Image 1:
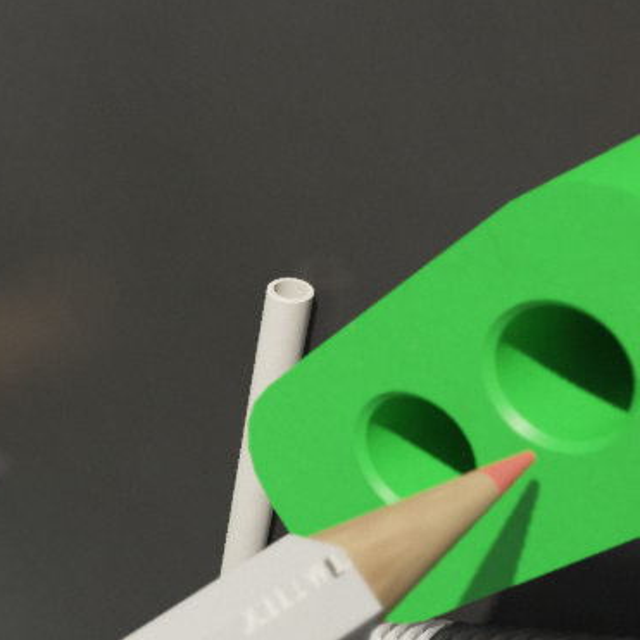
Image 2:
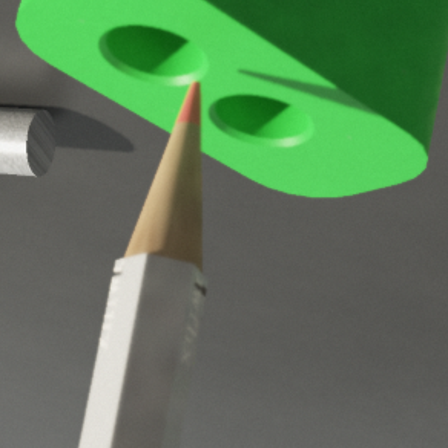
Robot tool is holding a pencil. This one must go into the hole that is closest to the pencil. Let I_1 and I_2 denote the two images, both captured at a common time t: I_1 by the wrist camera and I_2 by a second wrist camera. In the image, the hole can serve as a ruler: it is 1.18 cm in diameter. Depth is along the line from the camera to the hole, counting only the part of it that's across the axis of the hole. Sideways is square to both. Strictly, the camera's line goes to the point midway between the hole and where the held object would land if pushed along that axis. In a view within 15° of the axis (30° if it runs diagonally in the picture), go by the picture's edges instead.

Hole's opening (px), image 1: (555, 377)
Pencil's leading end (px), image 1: (529, 456)
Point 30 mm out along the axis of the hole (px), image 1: (292, 535)
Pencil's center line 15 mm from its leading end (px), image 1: (402, 541)
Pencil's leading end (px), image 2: (196, 82)
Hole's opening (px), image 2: (152, 56)
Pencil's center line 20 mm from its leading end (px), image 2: (167, 243)
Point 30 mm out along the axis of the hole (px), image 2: (89, 291)
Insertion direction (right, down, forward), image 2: [0.26, -0.92, 0.29]
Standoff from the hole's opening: 3 mm
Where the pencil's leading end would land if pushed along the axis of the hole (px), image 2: (202, 61)
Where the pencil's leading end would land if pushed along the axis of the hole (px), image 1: (552, 442)
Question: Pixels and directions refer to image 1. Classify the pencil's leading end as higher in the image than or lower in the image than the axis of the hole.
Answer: Lower
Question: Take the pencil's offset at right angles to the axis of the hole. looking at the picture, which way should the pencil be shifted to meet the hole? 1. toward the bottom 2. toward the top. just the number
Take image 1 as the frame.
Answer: 2
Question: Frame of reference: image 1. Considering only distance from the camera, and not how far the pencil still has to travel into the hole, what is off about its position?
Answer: It is too far from the camera
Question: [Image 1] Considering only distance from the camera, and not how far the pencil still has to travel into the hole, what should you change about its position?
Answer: Move it closer to the camera
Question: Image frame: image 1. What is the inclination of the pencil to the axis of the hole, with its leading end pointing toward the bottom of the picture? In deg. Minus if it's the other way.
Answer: -1
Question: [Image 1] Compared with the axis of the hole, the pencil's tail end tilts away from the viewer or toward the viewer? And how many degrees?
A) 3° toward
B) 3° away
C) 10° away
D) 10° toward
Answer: B
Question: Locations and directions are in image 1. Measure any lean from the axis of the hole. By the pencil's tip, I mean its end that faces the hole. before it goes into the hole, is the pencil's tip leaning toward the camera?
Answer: yes
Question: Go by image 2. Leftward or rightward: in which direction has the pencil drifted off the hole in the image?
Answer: Rightward
